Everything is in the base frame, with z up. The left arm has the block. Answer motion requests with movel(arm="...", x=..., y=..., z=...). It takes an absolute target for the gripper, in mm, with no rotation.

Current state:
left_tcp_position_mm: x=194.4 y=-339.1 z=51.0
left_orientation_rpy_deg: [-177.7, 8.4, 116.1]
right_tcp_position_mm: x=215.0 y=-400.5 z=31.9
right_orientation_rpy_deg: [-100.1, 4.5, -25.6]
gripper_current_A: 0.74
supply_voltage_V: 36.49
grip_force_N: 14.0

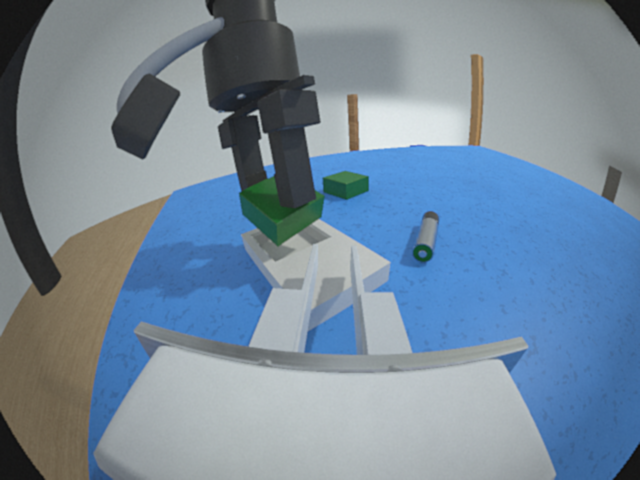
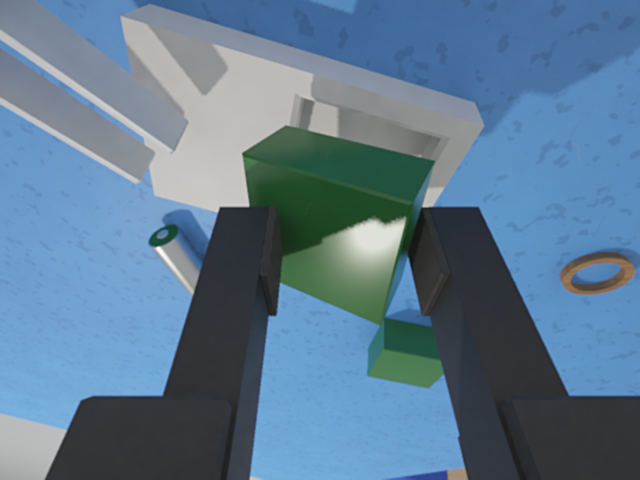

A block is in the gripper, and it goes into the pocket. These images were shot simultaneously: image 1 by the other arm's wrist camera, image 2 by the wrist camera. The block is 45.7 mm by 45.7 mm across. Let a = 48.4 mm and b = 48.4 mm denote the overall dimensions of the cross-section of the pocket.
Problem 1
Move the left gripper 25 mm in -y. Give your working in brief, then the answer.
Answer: Now at x=194.4 y=-339.1 z=51.0
Move by x=0.0 y=-25.0 z=0.0
x: 194.4 + 0.0 = 194.4
y: -339.1 - 25.0 = -364.1
z: 51.0 + 0.0 = 51.0
Answer: movel(arm="left", x=194.4, y=-364.1, z=51.0)
